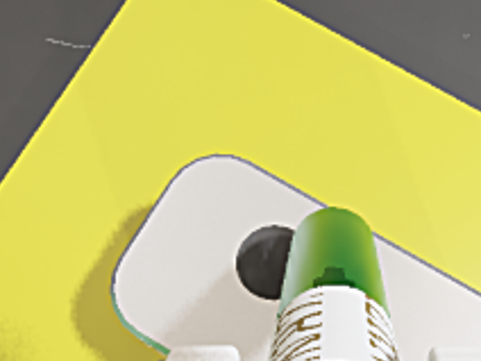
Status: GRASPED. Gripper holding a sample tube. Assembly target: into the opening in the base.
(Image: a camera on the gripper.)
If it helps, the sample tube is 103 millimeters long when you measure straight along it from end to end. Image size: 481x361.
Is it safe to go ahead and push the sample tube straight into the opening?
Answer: Not yet. Tilt the sample tube's tail end 28.6° up in the image, pivoting on its lower end. Move the sample tube 12.1 mm left and 2.7 mm up in the image. Then push it straight in.
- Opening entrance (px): [274, 262]
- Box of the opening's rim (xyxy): [235, 225, 312, 300]
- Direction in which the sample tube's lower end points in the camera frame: [0.00, -0.32, 0.95]
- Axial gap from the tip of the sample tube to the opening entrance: 21.0 mm
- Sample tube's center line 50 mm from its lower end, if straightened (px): [327, 135]
